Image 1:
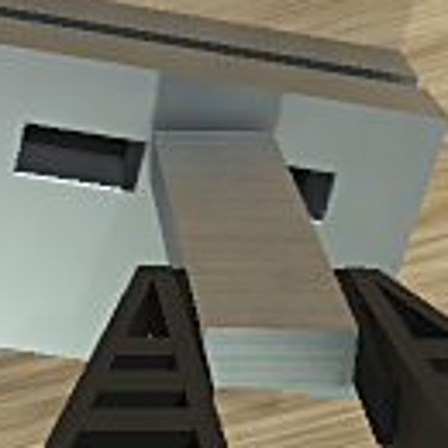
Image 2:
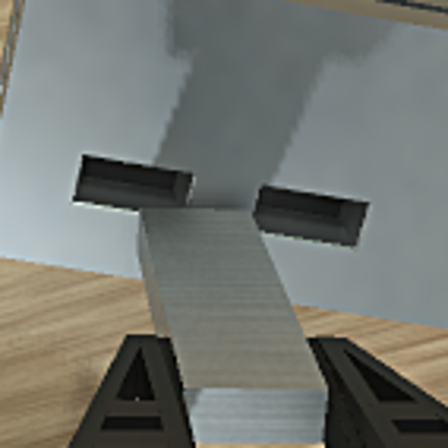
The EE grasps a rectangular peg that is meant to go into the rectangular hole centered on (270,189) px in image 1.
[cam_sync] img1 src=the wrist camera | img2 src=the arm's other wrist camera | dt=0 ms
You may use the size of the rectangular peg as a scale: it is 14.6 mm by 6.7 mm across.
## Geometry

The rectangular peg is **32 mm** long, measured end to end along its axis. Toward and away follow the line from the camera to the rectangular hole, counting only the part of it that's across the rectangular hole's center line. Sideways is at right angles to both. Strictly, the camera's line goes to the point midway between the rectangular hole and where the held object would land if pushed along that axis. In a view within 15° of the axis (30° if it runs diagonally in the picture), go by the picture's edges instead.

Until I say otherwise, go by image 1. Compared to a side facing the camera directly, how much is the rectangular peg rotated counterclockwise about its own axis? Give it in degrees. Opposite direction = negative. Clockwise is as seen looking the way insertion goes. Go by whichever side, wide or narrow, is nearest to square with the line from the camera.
-19

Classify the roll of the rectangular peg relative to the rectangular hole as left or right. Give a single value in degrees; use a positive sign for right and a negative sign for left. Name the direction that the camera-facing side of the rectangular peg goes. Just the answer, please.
-10

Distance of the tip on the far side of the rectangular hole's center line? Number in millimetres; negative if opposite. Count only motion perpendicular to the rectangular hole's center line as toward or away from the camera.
-8

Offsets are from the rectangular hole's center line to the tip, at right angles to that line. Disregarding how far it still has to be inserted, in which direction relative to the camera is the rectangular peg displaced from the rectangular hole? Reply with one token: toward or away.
toward
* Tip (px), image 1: (210, 154)
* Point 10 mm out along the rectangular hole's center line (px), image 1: (291, 242)
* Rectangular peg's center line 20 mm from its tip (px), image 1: (247, 267)
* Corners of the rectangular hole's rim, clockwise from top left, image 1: (218, 155), (335, 174), (320, 222), (205, 203)
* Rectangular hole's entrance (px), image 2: (133, 188)
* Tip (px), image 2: (192, 230)
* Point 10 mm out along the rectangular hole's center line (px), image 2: (144, 232)
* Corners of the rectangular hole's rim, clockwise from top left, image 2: (84, 156), (194, 174), (182, 220), (73, 202)
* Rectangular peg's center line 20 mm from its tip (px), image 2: (226, 333)
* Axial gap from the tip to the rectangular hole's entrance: 1 mm
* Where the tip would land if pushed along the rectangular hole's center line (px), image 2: (191, 225)
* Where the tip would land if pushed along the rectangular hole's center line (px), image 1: (208, 149)

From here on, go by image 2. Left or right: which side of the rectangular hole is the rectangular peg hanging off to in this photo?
right

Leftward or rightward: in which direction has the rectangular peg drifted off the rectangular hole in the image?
Rightward
